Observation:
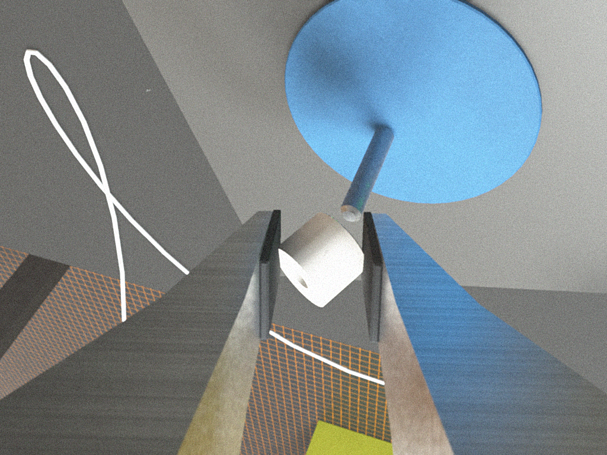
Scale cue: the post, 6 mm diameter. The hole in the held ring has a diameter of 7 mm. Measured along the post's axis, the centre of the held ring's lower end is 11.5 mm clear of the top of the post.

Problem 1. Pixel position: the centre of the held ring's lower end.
x=341, y=240
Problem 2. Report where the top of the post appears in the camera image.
x=348, y=216
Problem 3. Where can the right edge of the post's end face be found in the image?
x=355, y=219
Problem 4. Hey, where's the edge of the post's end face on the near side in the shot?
x=350, y=212
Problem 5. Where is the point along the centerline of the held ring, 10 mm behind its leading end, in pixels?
x=312, y=266
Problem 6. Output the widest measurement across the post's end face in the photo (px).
14 px
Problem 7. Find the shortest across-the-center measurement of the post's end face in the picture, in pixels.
9 px
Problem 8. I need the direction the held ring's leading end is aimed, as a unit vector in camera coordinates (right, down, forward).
[0.74, -0.61, 0.27]
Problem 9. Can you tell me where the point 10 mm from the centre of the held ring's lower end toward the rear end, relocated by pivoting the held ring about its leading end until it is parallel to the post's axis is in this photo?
x=328, y=270
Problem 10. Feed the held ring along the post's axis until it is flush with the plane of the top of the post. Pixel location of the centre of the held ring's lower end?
x=355, y=209
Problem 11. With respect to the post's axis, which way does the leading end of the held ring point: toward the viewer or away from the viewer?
toward
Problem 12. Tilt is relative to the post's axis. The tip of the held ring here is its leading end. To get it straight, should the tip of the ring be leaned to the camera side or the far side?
Lean it 19° to the far side.
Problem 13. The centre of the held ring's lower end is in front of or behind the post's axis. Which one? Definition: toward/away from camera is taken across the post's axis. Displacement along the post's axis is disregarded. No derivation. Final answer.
in front
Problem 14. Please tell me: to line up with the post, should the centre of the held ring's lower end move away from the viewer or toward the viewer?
away
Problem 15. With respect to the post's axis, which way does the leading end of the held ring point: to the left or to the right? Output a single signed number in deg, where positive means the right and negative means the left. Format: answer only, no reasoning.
25
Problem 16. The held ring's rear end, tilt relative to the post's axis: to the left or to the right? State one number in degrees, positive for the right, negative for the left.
-25
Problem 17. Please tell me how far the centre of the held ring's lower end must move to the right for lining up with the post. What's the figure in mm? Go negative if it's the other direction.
-0.9
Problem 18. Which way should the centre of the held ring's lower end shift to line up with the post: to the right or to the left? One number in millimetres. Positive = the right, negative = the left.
-0.9
